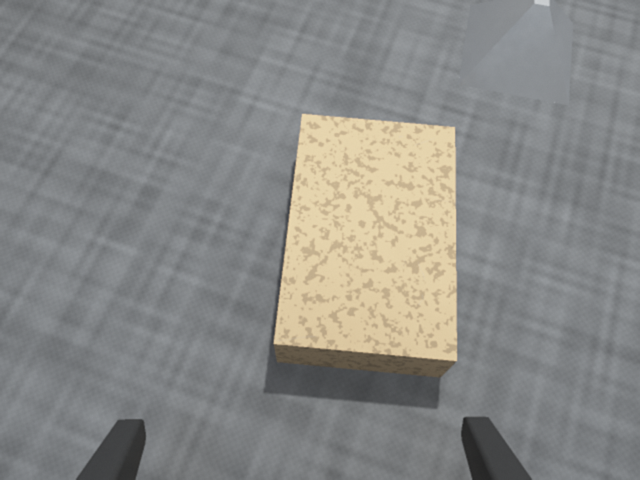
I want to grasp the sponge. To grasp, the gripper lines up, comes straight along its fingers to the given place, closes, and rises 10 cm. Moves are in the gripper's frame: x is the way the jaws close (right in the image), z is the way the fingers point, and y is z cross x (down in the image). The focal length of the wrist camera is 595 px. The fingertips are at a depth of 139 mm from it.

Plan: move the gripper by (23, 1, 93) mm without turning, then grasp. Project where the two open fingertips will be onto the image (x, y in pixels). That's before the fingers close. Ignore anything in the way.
(267, 253) and (463, 253)

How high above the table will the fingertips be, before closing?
19 mm

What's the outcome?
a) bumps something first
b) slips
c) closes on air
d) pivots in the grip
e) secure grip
e

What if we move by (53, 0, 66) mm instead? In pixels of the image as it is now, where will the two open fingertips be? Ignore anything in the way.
(353, 286) and (572, 285)

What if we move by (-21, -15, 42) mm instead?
(101, 283) and (361, 283)

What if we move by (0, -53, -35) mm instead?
(41, 316) and (562, 314)

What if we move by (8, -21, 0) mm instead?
(170, 353) and (507, 351)

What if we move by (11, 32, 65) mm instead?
(231, 365) and (439, 364)

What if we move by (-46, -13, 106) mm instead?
(87, 205) and (281, 206)
